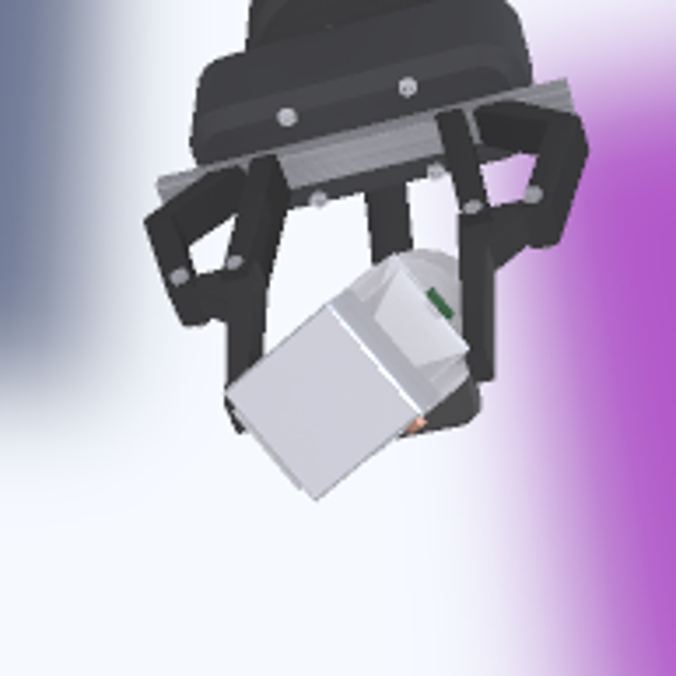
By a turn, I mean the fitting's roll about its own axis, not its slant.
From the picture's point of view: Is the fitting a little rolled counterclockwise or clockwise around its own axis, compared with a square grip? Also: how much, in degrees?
28° counterclockwise
